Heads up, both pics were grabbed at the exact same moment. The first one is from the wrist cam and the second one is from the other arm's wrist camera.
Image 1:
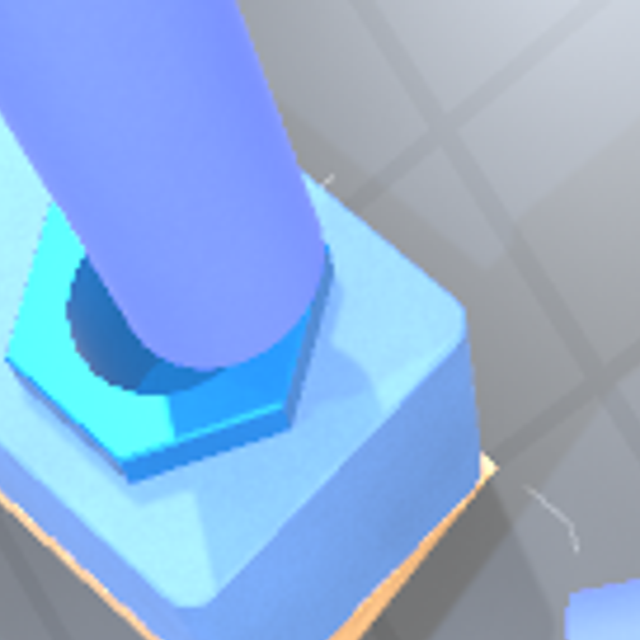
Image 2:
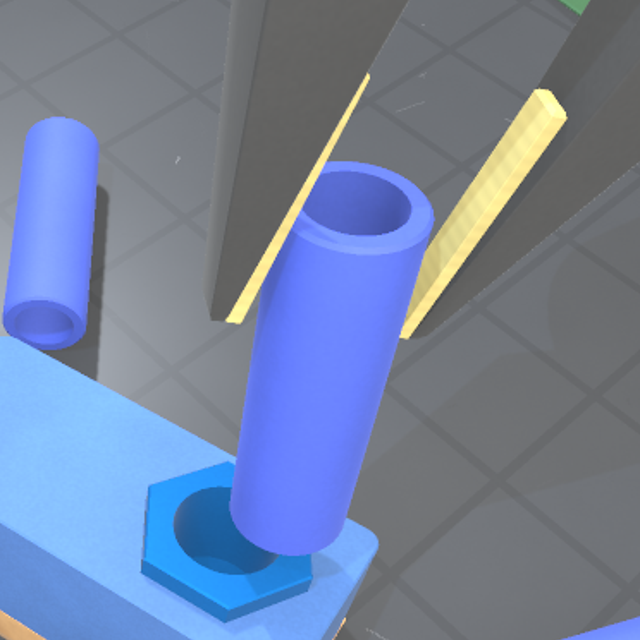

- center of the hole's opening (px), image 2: (228, 529)
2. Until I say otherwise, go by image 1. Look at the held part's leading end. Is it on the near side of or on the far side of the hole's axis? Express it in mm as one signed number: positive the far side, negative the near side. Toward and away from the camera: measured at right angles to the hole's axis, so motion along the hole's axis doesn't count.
-6
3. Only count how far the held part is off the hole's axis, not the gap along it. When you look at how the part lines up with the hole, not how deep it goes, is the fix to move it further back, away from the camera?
Yes
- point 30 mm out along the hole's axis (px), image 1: (63, 58)
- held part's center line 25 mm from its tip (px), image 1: (116, 55)
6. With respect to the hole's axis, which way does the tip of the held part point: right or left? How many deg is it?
right, 5°
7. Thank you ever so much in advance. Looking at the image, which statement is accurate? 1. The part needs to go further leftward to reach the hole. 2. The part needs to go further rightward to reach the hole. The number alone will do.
1
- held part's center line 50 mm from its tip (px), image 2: (340, 268)
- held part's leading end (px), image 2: (287, 508)
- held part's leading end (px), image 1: (221, 267)
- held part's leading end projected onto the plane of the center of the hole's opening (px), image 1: (241, 325)
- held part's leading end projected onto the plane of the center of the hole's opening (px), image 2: (276, 540)
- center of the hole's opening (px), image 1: (163, 300)
